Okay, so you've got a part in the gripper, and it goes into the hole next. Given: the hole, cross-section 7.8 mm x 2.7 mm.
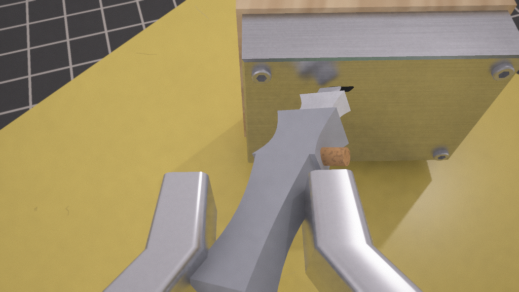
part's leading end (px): [331, 89]
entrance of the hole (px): [340, 89]
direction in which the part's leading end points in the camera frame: [0.40, -0.68, 0.61]
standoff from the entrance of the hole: 1.8 mm
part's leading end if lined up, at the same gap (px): [341, 93]
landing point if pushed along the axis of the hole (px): [330, 84]
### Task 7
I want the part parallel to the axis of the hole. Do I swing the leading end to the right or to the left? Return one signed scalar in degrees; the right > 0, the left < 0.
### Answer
-21
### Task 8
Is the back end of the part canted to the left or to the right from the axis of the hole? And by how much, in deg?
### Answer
left, 21°
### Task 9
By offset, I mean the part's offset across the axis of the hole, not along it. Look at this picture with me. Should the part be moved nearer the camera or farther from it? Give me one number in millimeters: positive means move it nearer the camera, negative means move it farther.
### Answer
-2.9 mm
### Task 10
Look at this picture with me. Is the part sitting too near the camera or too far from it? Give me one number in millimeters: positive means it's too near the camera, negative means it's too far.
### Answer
+2.9 mm
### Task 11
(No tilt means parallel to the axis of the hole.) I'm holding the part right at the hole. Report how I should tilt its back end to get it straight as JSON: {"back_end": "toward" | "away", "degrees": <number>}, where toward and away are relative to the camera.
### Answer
{"back_end": "away", "degrees": 16}
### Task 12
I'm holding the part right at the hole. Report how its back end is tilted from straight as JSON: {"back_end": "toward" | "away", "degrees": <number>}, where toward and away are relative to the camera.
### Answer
{"back_end": "toward", "degrees": 16}
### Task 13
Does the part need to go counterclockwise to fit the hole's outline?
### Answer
No
